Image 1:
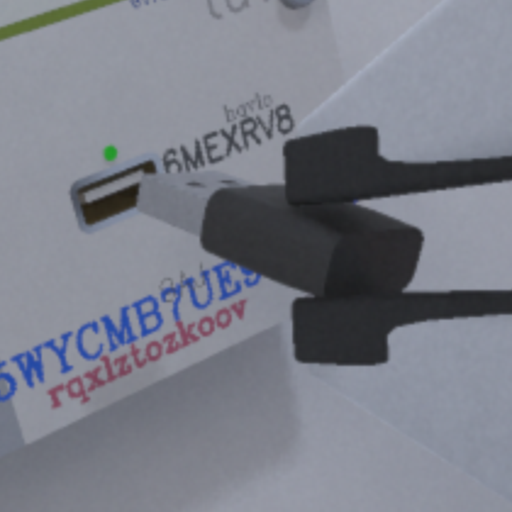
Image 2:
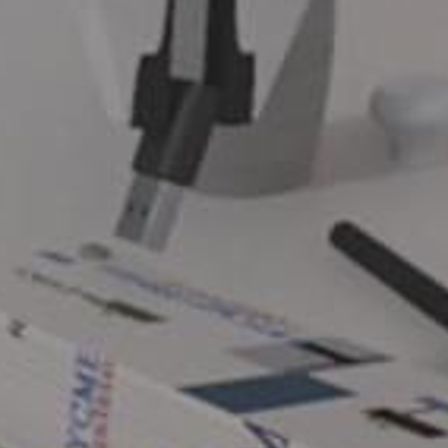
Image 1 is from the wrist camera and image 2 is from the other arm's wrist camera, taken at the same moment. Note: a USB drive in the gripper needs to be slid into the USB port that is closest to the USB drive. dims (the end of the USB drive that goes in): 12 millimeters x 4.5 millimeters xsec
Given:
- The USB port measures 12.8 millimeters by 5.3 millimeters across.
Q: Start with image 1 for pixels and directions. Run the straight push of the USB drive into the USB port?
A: Not yet. Swing the USB drive's back end 16 deg toward the top of the picture and 5 deg toward the viewer, pivoting on its tip. Twist it 17 deg anticlockwise, as seen from its back end. Then push it straight in.

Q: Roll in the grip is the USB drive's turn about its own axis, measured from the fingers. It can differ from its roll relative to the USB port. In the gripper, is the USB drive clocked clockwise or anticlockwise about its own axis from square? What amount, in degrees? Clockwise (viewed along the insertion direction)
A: anticlockwise, 1 deg

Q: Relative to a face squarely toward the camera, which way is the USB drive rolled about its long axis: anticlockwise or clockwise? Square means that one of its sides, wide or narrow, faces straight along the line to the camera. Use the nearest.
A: anticlockwise

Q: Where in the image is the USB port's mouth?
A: (120, 192)

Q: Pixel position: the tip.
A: (176, 190)

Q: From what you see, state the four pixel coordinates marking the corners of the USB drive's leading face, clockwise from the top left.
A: (140, 173), (216, 170), (209, 205), (134, 210)

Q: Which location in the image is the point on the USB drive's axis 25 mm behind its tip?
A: (339, 250)

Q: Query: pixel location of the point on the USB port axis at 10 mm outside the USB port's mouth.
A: (166, 190)

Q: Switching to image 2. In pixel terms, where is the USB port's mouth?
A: (129, 311)

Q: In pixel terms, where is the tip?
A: (137, 244)

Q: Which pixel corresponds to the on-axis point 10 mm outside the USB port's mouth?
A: (136, 256)

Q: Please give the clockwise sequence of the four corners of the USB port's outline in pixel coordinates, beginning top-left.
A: (95, 303), (117, 301), (165, 320), (142, 322)

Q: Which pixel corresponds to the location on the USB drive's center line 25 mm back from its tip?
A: (185, 107)

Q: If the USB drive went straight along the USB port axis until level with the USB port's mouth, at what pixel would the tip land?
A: (129, 311)

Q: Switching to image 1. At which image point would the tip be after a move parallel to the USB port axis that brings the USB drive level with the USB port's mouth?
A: (120, 192)
